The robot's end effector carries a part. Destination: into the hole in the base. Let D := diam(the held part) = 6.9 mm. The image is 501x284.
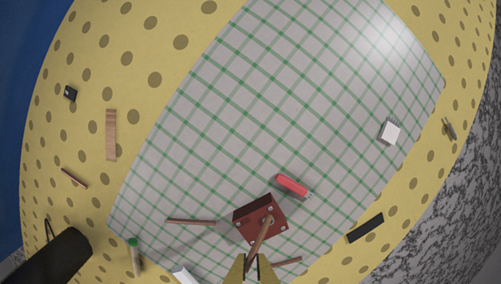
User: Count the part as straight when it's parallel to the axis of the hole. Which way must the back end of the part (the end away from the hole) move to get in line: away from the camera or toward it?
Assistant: Toward it
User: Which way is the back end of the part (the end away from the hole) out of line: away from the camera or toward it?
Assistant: Away from the camera
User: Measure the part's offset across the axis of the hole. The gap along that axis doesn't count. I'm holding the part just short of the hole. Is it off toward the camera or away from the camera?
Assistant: It's off toward the camera.
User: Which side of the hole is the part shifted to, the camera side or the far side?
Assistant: The camera side, 14.7 mm.
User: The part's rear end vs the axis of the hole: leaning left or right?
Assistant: Left
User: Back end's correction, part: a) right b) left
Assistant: a
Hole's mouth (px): [268, 221]
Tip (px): [269, 216]
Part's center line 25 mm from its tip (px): [261, 235]
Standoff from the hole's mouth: 1.36 cm
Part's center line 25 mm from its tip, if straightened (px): [271, 230]
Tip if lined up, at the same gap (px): [269, 228]
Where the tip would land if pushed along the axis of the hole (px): [268, 209]
